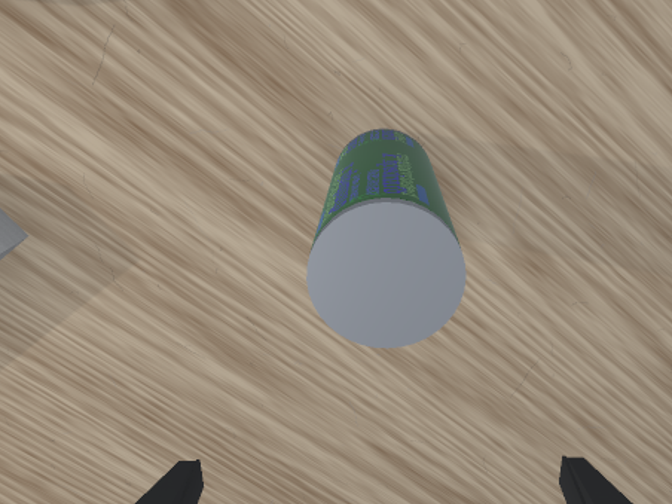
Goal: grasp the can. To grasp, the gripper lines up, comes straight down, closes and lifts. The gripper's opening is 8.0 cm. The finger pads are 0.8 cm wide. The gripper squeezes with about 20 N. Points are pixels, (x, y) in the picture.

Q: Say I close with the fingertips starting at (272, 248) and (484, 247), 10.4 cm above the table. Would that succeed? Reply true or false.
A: true
